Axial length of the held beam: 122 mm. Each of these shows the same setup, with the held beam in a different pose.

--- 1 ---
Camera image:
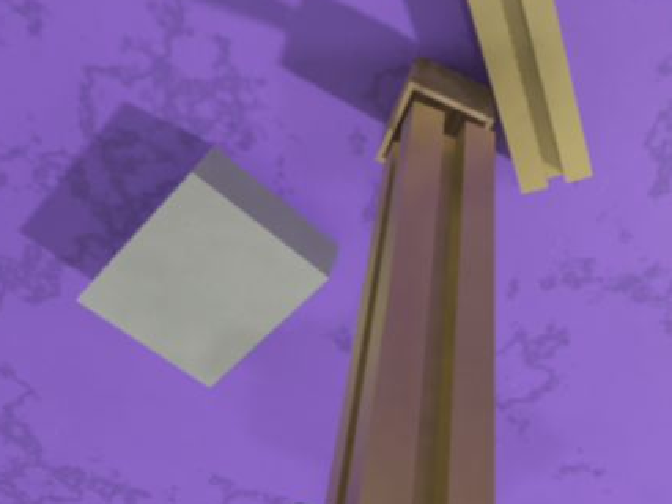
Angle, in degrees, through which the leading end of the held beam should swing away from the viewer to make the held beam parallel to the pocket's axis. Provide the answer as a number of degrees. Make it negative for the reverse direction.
+16
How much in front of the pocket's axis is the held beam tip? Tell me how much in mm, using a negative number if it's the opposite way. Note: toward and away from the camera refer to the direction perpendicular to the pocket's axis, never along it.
+5.3
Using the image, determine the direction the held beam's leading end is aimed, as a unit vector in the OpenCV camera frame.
[0.01, -0.71, 0.71]

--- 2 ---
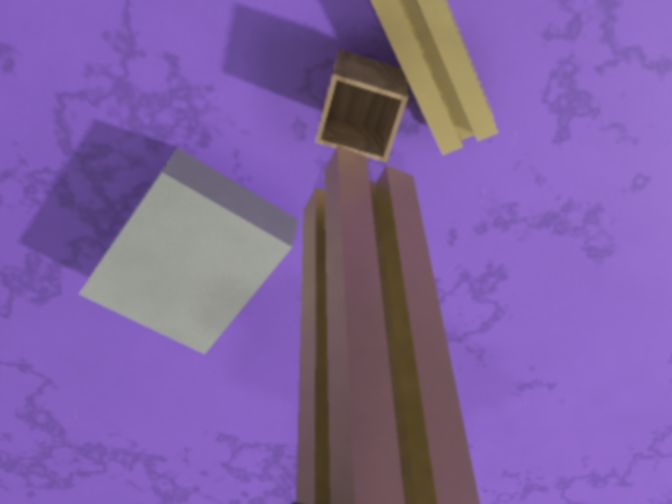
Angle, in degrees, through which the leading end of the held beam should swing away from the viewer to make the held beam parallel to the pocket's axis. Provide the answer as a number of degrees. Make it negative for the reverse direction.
+4
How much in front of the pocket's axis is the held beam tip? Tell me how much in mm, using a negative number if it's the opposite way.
+4.6
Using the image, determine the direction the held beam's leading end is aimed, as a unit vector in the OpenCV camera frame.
[-0.18, -0.59, 0.79]
